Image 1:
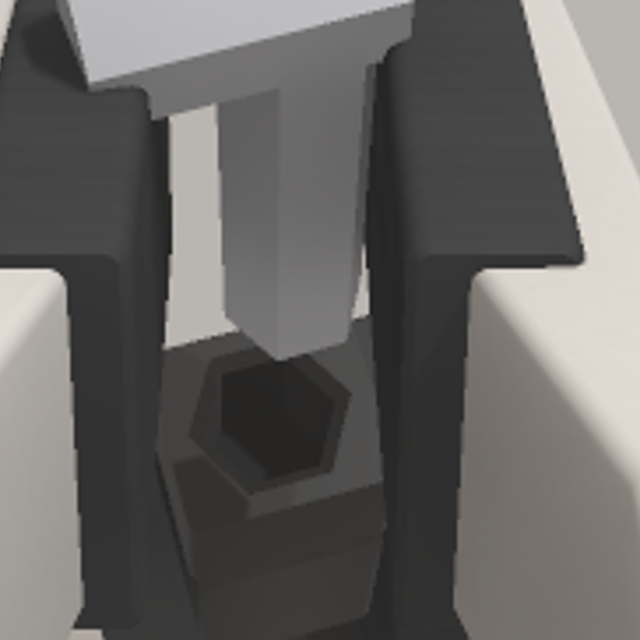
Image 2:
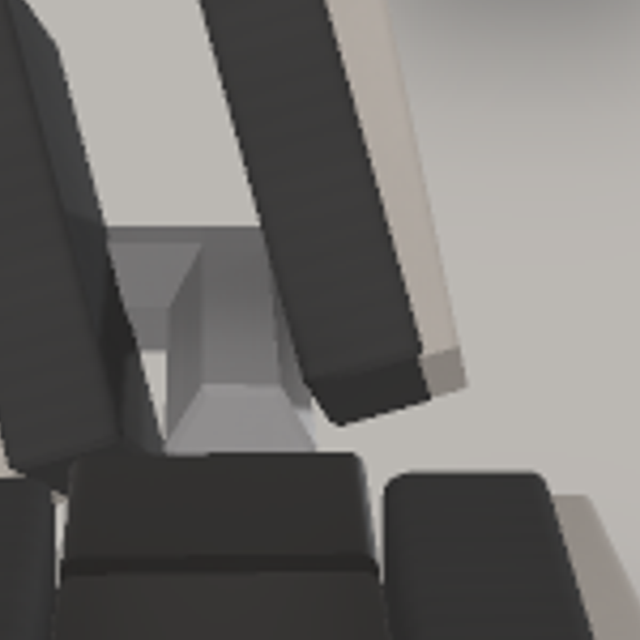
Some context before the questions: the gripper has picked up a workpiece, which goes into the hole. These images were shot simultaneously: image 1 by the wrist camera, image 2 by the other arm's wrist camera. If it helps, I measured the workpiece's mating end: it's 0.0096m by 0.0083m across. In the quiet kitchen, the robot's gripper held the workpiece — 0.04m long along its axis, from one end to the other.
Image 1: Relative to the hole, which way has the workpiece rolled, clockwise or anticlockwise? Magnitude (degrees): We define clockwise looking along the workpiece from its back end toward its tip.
1° anticlockwise
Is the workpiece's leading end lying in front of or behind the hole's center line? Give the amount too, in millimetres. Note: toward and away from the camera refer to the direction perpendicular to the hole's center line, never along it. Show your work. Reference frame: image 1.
Image 1: tip at [293, 301], hole at [270, 414]
Image 2: tip at [240, 451], hole at [219, 571]
Let g be the gap along the axis, d the offset away from image 1's camera, and s the offset to the right in image 1
s ≈ 1.1 mm
In image 1 it looks 7.5 mm out along the axis: 0.36 g + 0.93 d - 0.01 s = 7.5
In image 2 it looks 7.4 mm out along the axis: 0.45 g - 0.84 d + 0.3 s = 7.4
Solving: g = 17.9 mm, d = 1.2 mm
Answer: 1.2 mm behind
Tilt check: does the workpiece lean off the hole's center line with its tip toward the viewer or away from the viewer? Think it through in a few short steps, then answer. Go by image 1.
If it were straight, the workpiece would be seen about 24° from end-on
It's seen about 28° from end-on
Its back end leans 28 - 24 = 4° away from the viewer, so its tip points toward the viewer
Answer: Toward
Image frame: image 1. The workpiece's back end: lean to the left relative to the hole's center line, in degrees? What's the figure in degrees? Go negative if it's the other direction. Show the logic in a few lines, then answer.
Tip at [293, 301]
30 mm back along its center line: [298, 43]
If it were straight, that would be at [308, 70]
The difference has a component of 11.6 px to the left
At about 18.32 px/mm, that's 11.6 / 18.32 = 0.6 mm
Its back end leans asin(0.6 / 30) = 1° that way, so its tip points to the right
Answer: 1
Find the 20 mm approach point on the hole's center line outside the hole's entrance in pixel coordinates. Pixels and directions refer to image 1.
[275, 301]
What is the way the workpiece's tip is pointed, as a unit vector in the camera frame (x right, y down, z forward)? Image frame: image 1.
[-0.01, 0.58, 0.81]
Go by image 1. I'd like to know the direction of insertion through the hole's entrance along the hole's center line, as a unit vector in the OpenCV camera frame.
[-0.02, 0.53, 0.84]
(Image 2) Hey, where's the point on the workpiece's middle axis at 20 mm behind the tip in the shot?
[236, 351]
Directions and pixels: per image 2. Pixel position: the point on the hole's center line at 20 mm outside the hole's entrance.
[217, 428]
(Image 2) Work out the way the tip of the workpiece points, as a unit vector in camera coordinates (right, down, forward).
[-0.02, 0.39, -0.92]
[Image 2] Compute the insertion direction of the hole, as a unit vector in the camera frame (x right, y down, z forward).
[-0.02, 0.45, -0.89]
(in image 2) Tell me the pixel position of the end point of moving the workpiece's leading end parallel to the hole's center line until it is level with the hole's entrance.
[245, 581]
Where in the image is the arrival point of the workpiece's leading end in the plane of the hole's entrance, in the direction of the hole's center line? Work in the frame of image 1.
[286, 401]
